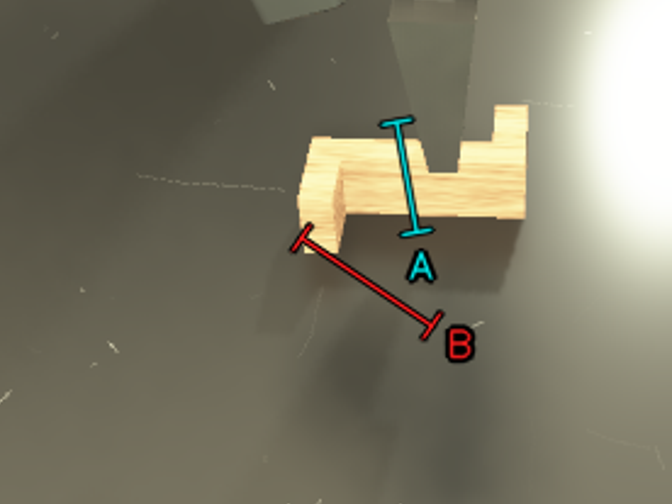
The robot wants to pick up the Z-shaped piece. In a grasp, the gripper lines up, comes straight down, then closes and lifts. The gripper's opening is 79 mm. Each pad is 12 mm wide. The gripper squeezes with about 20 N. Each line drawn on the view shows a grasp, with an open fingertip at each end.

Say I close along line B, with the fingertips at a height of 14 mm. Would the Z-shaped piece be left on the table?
Yes.
